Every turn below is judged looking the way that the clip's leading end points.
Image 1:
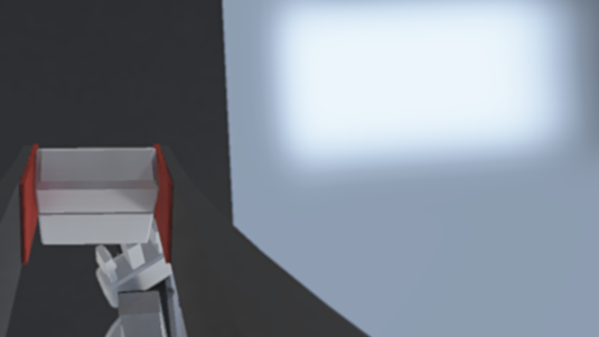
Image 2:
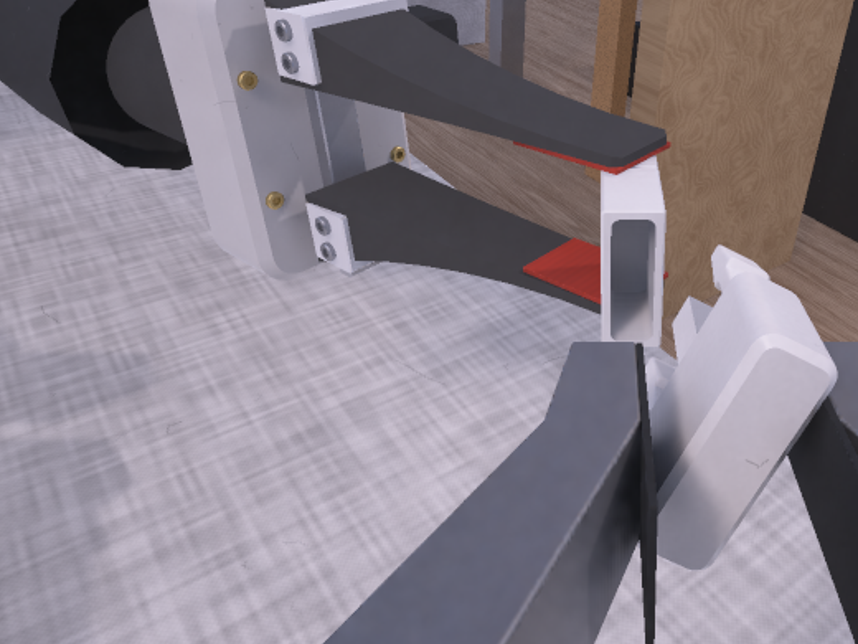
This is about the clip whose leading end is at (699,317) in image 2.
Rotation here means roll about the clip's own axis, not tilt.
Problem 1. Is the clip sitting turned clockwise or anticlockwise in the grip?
clockwise

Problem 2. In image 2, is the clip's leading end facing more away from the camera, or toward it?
away

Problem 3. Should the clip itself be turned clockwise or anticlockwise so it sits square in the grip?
anticlockwise
